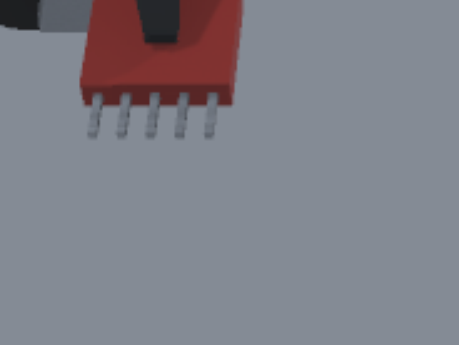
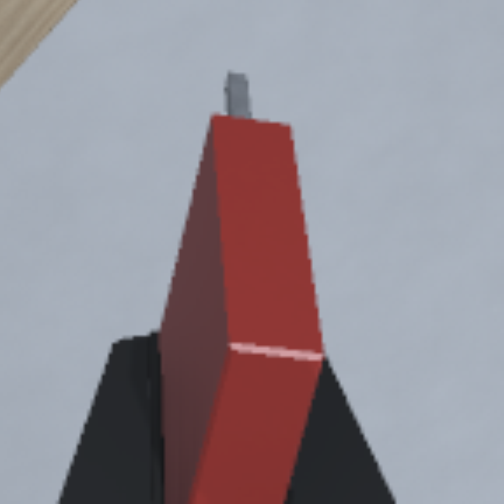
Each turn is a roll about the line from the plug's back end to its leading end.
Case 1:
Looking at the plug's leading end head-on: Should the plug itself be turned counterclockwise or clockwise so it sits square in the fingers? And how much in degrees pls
14.3° clockwise
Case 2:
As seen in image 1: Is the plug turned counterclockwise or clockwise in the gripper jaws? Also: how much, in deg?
14.3° counterclockwise
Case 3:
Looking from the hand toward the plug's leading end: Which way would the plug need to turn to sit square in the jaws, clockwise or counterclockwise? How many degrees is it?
14.3° counterclockwise
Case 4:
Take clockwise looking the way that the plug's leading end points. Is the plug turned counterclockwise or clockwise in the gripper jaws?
clockwise
